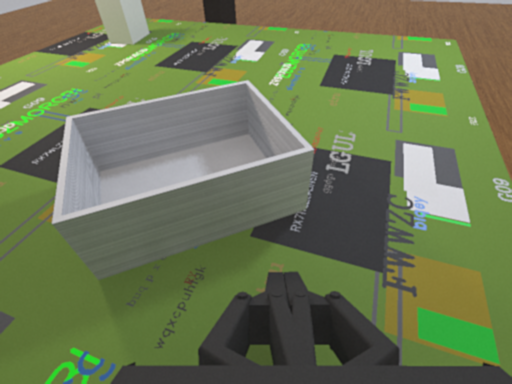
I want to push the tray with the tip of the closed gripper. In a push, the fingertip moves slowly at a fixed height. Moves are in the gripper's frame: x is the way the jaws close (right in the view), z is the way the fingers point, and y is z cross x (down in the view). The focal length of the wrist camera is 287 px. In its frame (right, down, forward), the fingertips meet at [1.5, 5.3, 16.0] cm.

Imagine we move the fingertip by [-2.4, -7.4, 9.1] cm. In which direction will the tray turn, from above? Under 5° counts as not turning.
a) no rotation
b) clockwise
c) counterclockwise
c
